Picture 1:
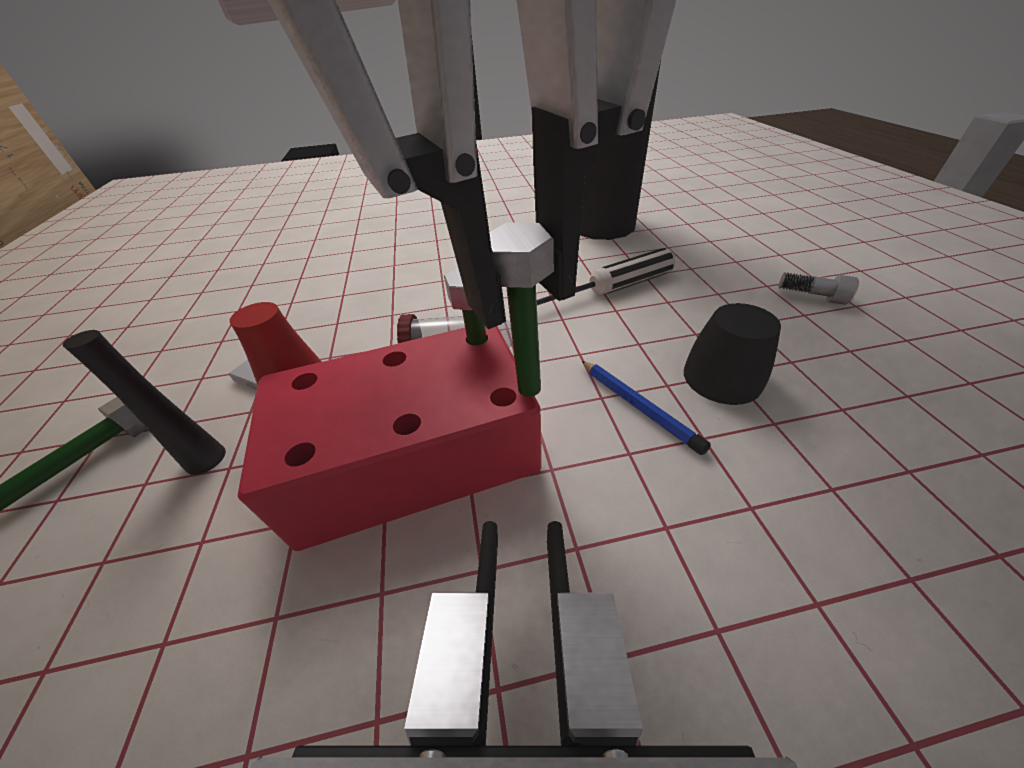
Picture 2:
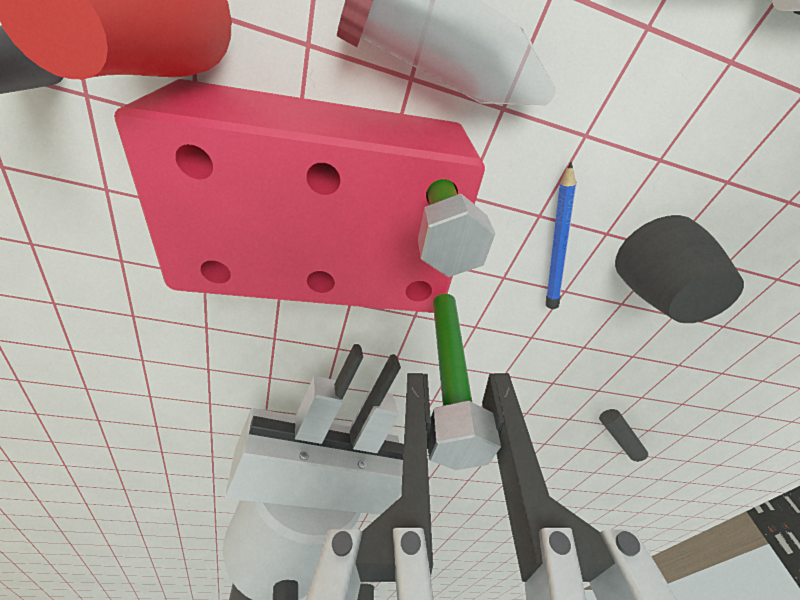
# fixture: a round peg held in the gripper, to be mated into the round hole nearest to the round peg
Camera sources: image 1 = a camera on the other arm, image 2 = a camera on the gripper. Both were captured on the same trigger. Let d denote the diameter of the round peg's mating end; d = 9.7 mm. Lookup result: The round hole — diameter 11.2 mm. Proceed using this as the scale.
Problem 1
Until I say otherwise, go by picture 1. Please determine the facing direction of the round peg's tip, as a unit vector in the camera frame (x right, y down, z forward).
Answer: [0.07, 0.67, 0.74]

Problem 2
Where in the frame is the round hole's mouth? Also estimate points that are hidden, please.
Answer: (503, 396)

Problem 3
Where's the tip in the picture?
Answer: (529, 388)

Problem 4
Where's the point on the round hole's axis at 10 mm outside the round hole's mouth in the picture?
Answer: (501, 379)

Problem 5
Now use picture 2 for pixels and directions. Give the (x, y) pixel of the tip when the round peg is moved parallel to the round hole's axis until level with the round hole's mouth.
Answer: (443, 297)

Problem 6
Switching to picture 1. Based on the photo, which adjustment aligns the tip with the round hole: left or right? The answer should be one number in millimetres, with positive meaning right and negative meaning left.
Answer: -11

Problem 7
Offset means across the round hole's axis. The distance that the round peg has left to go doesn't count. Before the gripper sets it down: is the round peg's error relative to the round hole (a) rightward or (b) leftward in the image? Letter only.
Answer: a

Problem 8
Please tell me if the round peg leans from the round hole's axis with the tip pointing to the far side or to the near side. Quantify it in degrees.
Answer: 2° to the far side

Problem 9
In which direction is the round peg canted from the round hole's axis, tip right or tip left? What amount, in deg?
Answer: 2° right

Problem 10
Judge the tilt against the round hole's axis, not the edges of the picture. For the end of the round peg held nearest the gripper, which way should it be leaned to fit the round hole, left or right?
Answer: right

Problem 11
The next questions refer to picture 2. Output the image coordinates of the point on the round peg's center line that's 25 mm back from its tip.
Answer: (450, 347)

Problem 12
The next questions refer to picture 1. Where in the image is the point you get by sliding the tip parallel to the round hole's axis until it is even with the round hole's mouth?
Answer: (529, 393)

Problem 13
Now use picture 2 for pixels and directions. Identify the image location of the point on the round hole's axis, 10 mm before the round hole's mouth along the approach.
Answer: (420, 307)

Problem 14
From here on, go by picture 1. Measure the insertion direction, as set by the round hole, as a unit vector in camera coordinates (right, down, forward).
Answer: [0.05, 0.71, 0.70]

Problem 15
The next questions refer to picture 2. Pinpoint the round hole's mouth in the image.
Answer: (418, 291)

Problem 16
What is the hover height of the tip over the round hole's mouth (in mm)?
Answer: 3

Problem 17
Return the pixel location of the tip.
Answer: (444, 302)

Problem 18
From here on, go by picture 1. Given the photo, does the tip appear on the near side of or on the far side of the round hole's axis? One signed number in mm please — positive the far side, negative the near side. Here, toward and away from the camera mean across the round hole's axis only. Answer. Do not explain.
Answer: 1

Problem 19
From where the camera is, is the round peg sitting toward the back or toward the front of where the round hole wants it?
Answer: back

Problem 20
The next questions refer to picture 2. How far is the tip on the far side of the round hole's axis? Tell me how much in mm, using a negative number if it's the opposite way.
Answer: 6

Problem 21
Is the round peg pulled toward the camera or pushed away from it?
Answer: pushed
